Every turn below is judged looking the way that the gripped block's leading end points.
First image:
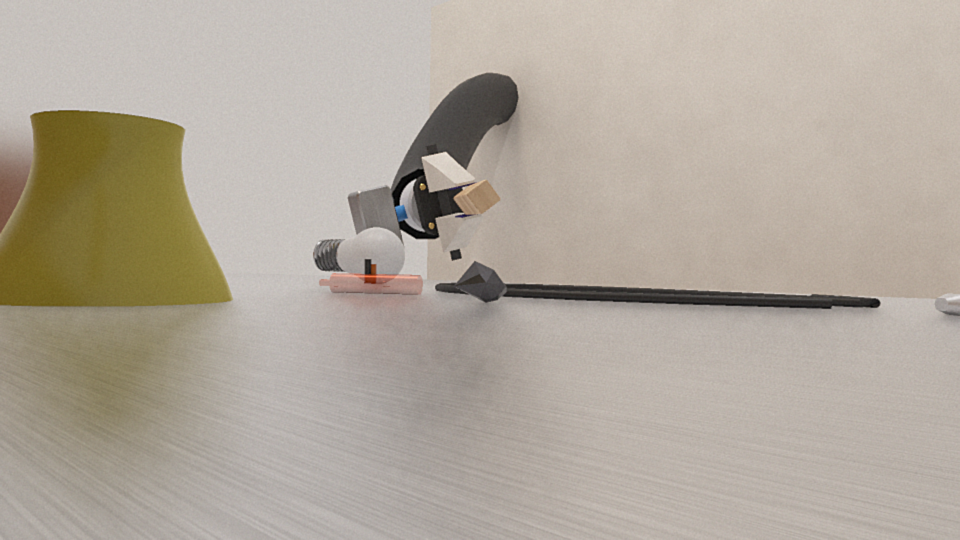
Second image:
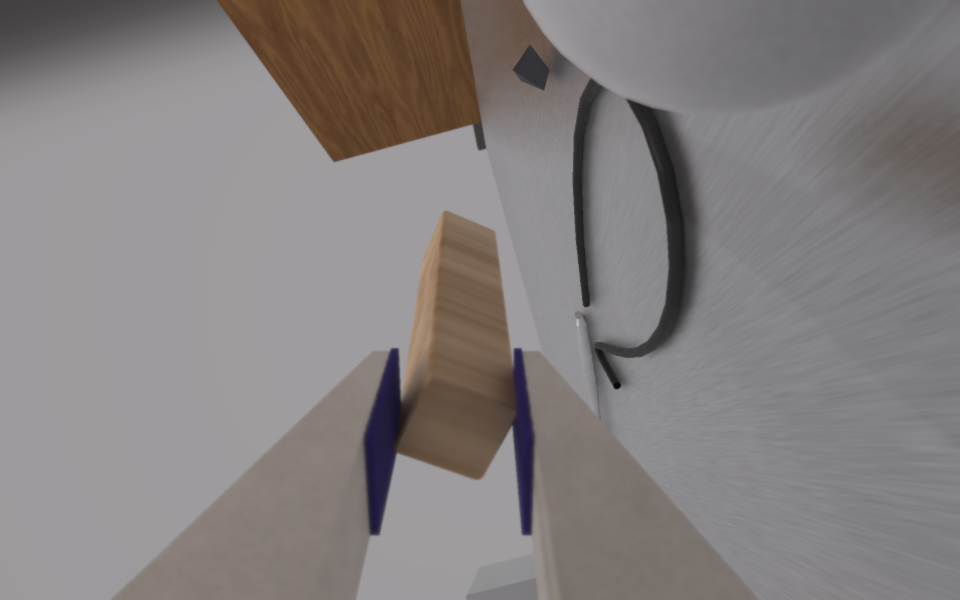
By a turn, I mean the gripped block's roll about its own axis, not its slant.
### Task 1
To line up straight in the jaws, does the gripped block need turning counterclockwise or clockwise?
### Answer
counterclockwise
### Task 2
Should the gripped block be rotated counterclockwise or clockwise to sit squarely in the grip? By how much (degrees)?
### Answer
24° counterclockwise
